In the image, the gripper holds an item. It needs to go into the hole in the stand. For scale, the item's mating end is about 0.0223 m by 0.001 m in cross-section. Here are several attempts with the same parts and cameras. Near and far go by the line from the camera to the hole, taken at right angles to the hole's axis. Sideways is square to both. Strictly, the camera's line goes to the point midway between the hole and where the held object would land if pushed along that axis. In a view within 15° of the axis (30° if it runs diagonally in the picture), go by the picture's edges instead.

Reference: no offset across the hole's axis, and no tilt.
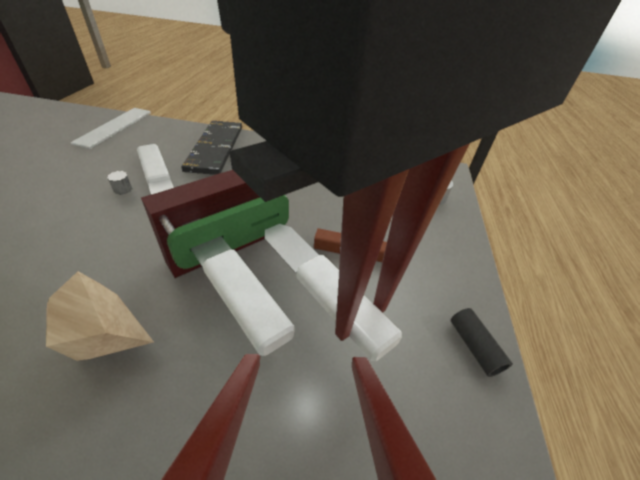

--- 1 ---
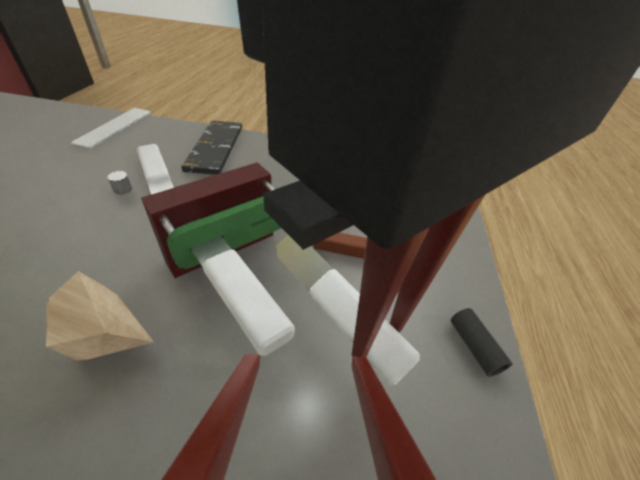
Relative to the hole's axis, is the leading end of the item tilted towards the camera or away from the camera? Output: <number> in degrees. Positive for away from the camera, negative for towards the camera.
-2
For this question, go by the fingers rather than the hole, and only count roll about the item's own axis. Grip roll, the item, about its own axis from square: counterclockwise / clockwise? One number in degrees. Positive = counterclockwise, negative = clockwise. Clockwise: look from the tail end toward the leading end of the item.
+30
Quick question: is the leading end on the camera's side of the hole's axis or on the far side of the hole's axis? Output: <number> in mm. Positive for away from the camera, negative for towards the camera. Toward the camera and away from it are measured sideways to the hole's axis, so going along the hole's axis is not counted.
+2
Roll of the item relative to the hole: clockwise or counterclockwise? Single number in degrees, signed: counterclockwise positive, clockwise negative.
+30
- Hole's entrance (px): [265, 219]
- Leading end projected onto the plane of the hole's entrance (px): [265, 221]
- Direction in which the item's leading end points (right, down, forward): [-0.62, -0.59, 0.52]
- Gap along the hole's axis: 24 mm
